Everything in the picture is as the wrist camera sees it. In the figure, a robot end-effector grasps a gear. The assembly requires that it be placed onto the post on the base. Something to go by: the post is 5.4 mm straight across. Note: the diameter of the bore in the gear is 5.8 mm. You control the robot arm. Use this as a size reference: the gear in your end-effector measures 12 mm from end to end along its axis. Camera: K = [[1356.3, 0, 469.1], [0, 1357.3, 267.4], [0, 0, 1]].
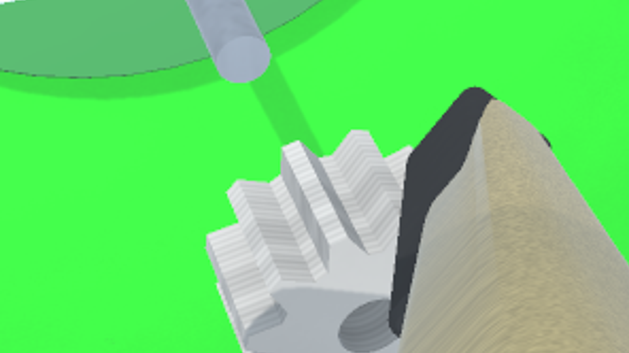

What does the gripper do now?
It's lined up and straight, so push it straight on.
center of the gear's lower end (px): [325, 228]
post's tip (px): [243, 59]
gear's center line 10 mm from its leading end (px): [365, 309]
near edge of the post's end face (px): [233, 39]
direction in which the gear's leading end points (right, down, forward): [-0.38, -0.65, 0.65]
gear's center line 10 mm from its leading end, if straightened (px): [364, 309]
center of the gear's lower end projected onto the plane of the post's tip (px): [243, 58]
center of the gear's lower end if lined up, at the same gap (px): [325, 230]
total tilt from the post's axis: 0°
